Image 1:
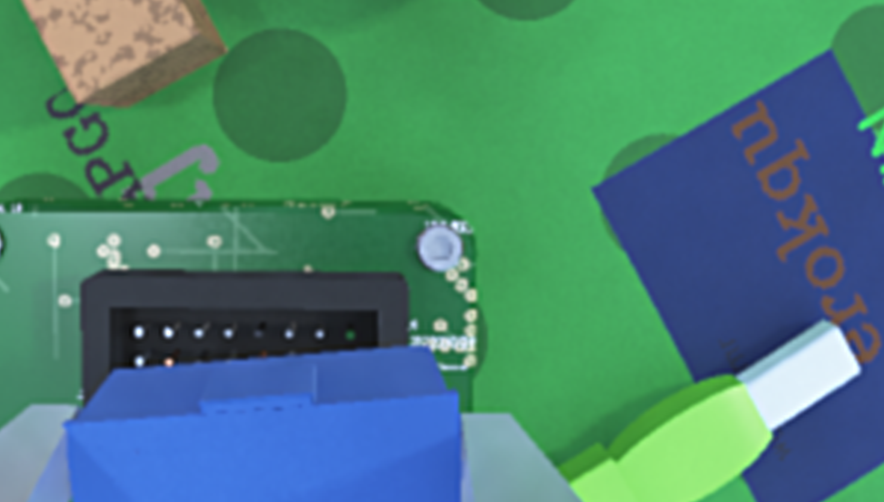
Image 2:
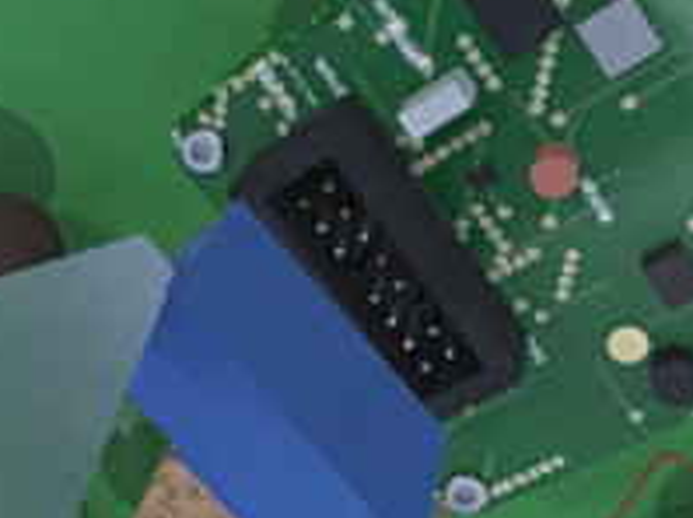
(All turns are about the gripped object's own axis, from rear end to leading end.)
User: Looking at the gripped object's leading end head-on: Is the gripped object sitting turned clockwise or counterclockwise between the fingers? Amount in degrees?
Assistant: 5° clockwise

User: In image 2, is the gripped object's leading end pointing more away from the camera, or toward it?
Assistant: Away
